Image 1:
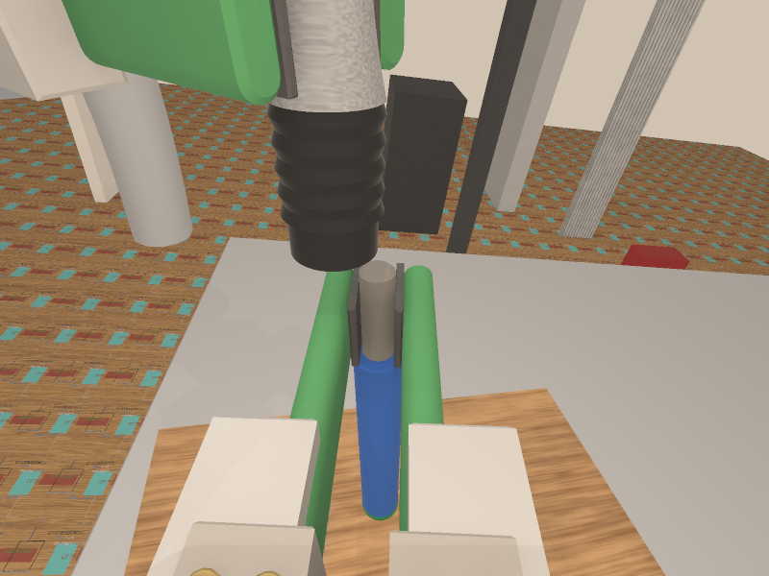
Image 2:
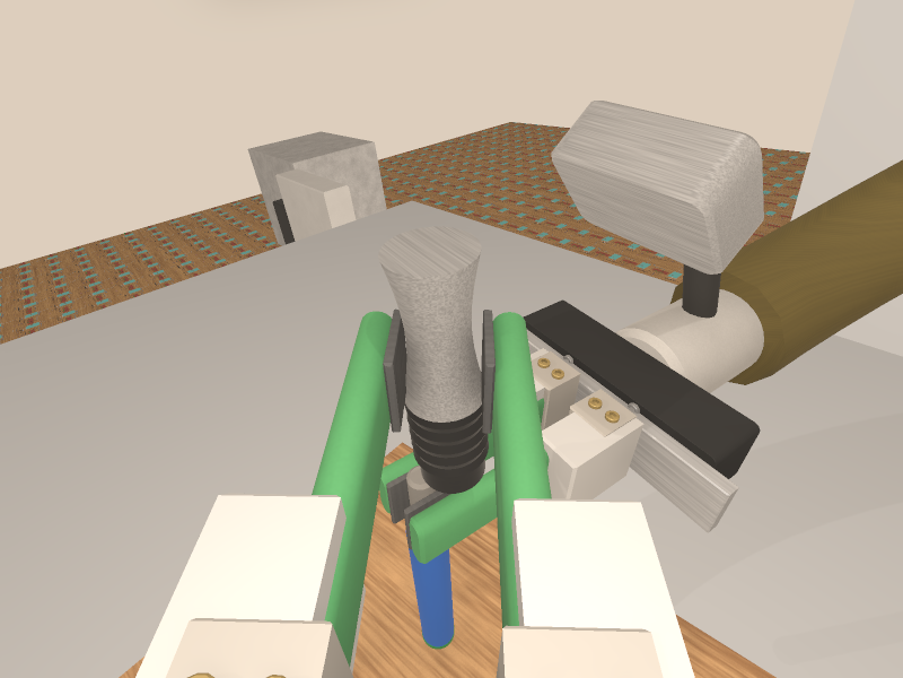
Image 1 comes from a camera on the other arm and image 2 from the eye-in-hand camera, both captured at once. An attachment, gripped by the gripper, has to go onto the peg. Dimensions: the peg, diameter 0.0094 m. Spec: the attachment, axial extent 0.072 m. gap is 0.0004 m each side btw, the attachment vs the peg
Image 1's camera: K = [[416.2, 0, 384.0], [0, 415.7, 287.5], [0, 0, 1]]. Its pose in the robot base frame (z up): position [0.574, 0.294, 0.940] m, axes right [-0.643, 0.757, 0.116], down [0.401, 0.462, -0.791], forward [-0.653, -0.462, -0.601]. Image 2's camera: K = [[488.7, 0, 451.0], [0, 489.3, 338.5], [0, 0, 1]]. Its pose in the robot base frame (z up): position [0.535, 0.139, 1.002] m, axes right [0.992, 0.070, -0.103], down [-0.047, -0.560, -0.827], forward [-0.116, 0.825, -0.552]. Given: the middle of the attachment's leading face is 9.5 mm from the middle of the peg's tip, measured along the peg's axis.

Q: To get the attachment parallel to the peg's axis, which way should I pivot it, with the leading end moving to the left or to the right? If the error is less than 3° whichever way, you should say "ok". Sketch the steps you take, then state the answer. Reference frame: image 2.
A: Leading end at (453, 466)
50 mm back along its center line: (438, 334)
If it were straight, that would be at (447, 335)
The difference has a component of 8.4 px to the left
At about 4.25 px/mm, that's 8.4 / 4.25 = 2.0 mm
Its rear end leans asin(2.0 / 50) = 2° that way, so its leading end points to the right
Answer: ok

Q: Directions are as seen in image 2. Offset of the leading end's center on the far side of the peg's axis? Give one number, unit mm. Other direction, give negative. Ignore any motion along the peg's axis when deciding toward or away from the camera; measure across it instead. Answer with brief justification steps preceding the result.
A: Image 2: leading end at (453, 466), peg at (420, 475)
Image 1: leading end at (334, 248), peg at (377, 268)
Let g be the gap along the axis, d the offset away from image 2's camera, and s the offset to the right in image 2
s ≈ 10.1 mm
In image 2 it looks 1.2 mm out along the axis: 0.59 g + 0.81 d - 0.04 s = 1.2
In image 1 it looks 4.4 mm out along the axis: 0.82 g - 0.31 d - 0.48 s = 4.4
Solving: g = 9.4 mm, d = -4.9 mm
Answer: -4.9

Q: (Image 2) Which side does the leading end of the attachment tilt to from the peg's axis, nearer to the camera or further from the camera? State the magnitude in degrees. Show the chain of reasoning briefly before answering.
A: Leading end at (453, 466)
50 mm back along its center line: (438, 334)
If it were straight, that would be at (447, 335)
The difference has a component of 1.0 px further from the camera
At about 2.64 px/mm, that's 1.0 / 2.64 = 0.4 mm
Its rear end leans asin(0.4 / 50) = 0° that way
Answer: 0°

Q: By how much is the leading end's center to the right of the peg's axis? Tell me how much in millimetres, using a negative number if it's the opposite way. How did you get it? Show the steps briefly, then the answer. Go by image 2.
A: Leading end at (453, 466), peg at (420, 475)
Gap along the axis ≈ 9.5 mm
Pushed straight on, it lands at (453, 485)
Its miss has a component of 32.1 px to the right
Scale that way ≈ 3.19 px/mm
Offset = 32.1 / 3.19 = 10.1 mm
Answer: 10.1
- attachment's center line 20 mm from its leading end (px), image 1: (330, 160)
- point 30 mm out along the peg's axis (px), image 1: (375, 148)
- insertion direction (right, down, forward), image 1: [0.00, 0.79, 0.61]
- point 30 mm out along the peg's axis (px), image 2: (413, 410)
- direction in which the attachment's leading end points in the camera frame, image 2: [0.07, 0.78, 0.62]
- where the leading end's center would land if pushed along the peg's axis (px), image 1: (337, 282)
